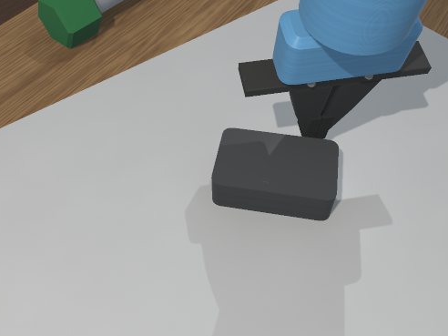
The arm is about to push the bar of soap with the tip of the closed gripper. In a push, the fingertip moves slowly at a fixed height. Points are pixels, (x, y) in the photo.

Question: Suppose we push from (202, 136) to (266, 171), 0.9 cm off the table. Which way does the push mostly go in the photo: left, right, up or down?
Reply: right

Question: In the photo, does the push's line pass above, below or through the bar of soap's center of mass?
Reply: Through it

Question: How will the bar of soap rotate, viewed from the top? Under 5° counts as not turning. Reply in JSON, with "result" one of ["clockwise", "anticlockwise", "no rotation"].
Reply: {"result": "no rotation"}
